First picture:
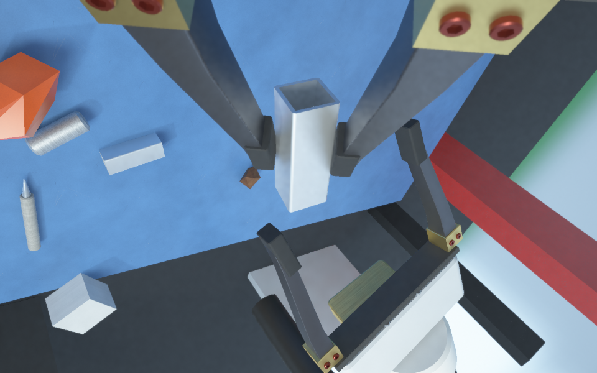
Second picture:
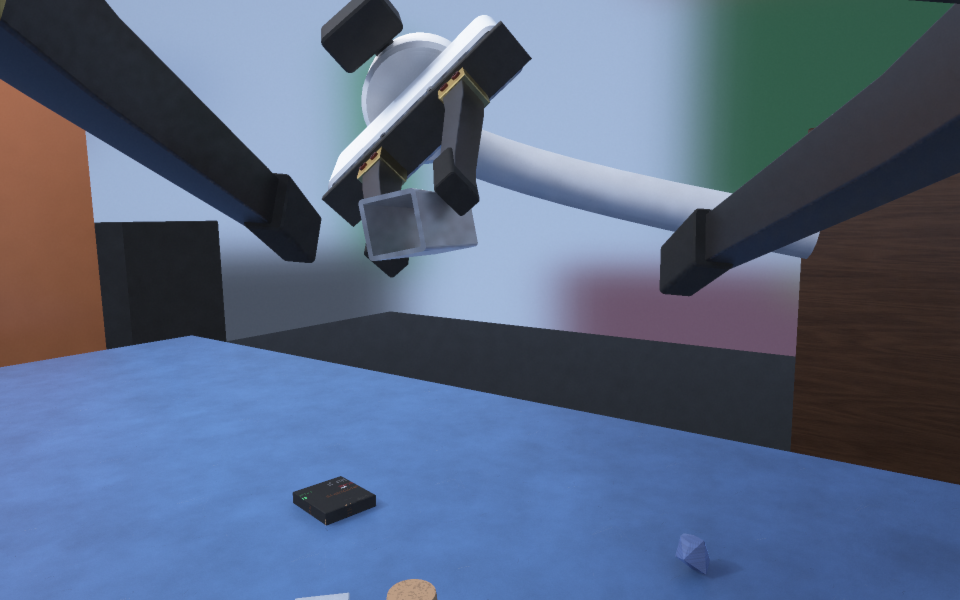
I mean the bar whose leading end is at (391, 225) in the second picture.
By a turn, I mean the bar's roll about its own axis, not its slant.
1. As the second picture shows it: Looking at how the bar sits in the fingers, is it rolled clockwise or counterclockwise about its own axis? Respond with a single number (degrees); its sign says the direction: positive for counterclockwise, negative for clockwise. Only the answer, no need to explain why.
-29
